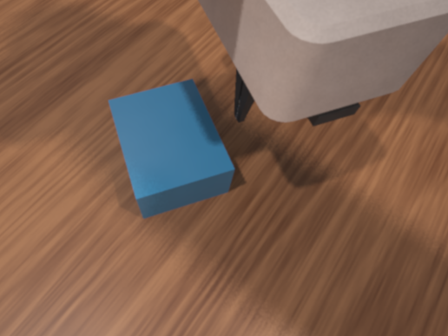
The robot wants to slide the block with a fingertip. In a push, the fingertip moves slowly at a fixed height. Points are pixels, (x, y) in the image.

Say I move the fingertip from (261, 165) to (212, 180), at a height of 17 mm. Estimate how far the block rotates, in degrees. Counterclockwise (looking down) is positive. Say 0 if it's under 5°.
-11
